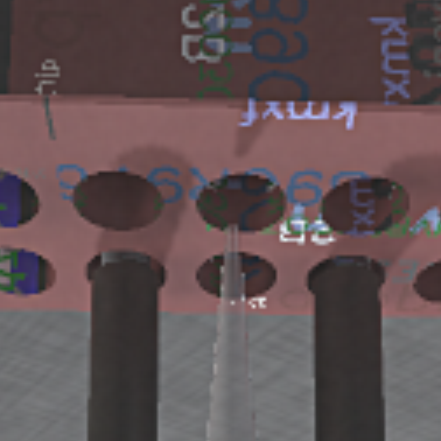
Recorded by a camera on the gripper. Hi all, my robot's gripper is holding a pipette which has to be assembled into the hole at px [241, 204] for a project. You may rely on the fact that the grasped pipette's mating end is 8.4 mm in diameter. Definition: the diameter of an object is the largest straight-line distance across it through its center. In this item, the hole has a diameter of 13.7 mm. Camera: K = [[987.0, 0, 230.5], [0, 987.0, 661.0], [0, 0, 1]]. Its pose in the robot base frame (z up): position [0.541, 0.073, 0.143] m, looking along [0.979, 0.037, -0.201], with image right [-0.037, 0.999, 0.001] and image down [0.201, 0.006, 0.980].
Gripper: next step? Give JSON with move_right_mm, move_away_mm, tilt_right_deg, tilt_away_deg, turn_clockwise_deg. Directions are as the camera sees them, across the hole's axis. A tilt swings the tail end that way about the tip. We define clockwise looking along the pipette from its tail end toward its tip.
{"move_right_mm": 1.4, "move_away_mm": 7.0, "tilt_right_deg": 0, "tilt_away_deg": 0, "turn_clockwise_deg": 0}
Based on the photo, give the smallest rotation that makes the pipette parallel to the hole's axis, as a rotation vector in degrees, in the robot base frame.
[0, 0, 0]
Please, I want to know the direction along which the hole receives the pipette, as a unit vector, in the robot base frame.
[0.00, 0.00, -1.00]
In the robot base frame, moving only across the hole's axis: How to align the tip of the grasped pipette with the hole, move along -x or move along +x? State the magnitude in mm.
+x, 7 mm
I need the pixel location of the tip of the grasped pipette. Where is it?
(232,228)
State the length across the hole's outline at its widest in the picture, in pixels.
91 px
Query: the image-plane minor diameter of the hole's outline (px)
59 px
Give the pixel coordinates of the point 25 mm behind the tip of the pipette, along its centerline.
(232,390)
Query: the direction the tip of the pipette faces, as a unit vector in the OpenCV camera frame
[0.00, -0.98, 0.20]
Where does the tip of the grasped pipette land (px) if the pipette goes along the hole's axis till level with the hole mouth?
(232,173)
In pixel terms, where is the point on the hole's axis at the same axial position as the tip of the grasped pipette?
(242,257)
